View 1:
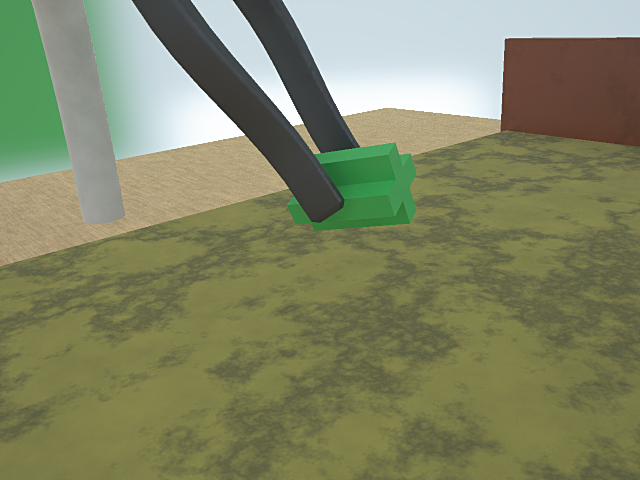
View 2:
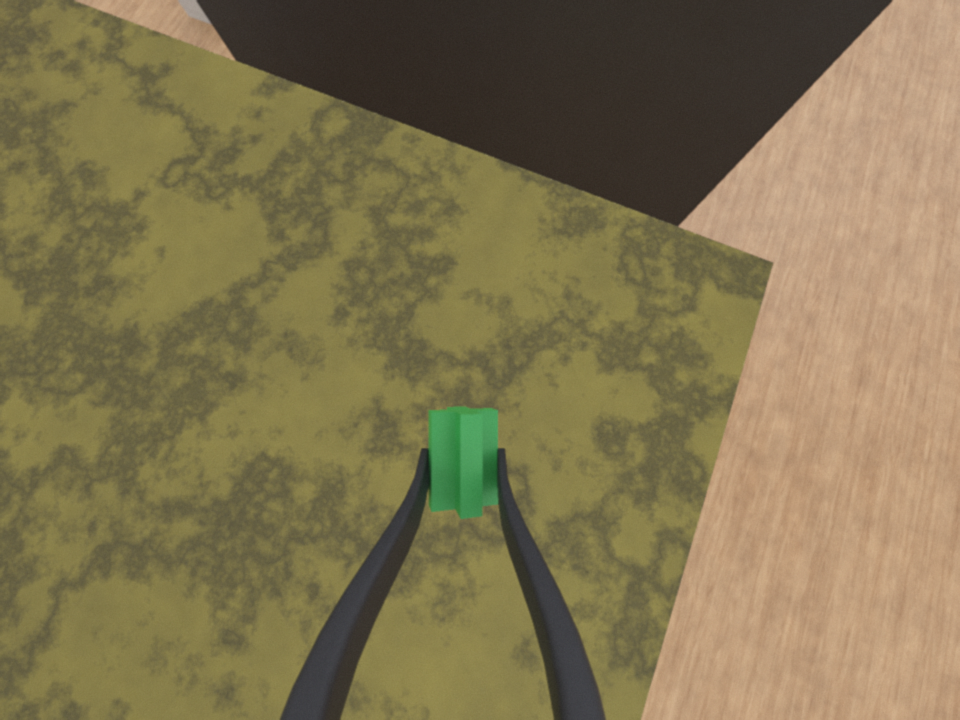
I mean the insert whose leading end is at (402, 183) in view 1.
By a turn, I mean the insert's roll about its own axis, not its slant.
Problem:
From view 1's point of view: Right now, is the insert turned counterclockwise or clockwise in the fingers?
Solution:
Counterclockwise
